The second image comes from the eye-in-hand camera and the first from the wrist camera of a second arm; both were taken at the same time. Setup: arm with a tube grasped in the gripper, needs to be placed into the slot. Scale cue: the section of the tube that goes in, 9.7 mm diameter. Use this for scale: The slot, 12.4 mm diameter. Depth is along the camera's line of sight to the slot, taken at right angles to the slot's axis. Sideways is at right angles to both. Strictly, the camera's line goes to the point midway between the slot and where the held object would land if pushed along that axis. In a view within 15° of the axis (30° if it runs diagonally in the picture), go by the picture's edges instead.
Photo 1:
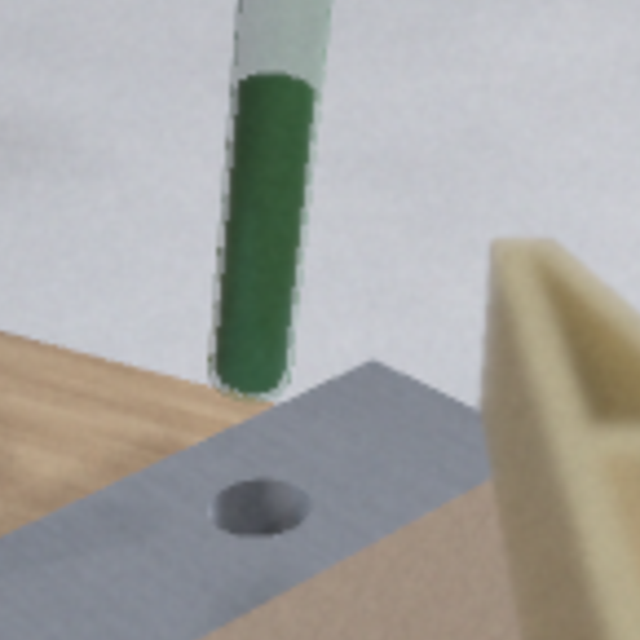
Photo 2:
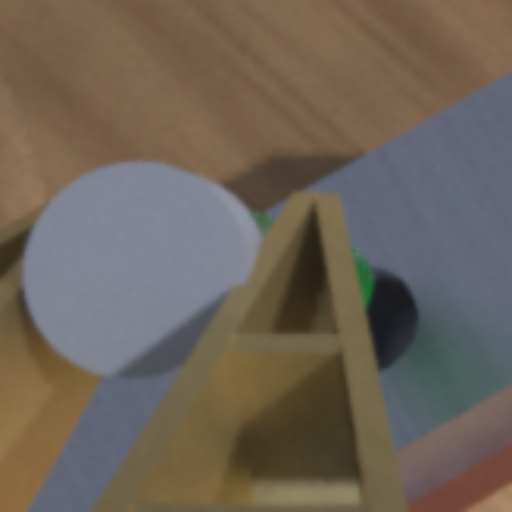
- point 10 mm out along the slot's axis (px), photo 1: (253, 434)
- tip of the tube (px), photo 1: (248, 380)
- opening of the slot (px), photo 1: (259, 507)
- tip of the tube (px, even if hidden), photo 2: (325, 284)
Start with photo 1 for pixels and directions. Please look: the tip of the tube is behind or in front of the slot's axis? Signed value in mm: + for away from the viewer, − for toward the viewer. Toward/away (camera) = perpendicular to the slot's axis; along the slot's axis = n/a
1
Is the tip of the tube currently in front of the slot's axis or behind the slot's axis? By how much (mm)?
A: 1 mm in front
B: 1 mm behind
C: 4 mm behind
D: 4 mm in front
B
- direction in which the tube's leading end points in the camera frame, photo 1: [-0.06, 0.86, 0.51]
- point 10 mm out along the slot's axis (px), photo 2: (340, 306)
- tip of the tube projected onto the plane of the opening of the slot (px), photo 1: (257, 501)
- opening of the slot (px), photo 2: (363, 319)
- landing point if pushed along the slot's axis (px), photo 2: (364, 308)
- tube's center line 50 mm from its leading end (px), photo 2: (214, 275)
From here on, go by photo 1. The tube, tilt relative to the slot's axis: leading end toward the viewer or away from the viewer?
away
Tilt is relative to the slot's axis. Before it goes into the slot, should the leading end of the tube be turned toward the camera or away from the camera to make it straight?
toward
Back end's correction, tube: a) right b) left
b
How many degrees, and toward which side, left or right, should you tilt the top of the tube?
8 degrees, left
